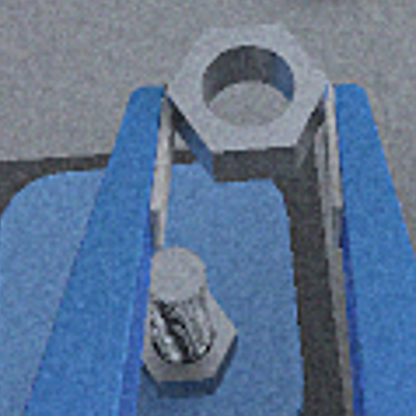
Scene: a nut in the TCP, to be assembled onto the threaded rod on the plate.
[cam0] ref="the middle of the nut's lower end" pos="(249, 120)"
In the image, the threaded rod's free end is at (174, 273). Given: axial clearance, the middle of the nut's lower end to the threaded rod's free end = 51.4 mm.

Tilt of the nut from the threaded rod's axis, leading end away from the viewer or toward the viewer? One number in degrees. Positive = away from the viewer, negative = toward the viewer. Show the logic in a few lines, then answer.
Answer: Leading end at (249, 120)
10 mm back along its center line: (247, 79)
If it were straight, that would be at (248, 73)
The difference has a component of 5.5 px toward the viewer
At about 7.35 px/mm, that's 5.5 / 7.35 = 0.7 mm
Its top leans asin(0.7 / 10) = 4° that way, so its leading end points away from the viewer
So: 4

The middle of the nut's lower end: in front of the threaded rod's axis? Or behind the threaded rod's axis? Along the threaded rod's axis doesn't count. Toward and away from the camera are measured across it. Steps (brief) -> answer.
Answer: Leading end at (249, 120), threaded rod at (174, 273)
Gap along the axis ≈ 51.4 mm
Pushed straight on, it lands at (253, 299)
Its miss has a component of 33.5 px toward the viewer
Scale that way ≈ 5.96 px/mm
Offset = 33.5 / 5.96 = 5.6 mm
So: in front

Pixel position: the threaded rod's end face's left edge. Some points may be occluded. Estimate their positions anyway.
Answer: (143, 276)

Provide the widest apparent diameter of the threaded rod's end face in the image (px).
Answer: 62 px

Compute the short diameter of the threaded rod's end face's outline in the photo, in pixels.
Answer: 56 px

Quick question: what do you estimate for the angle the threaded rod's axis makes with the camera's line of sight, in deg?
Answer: 26°

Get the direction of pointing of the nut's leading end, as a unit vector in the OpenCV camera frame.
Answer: [-0.01, 0.49, 0.87]
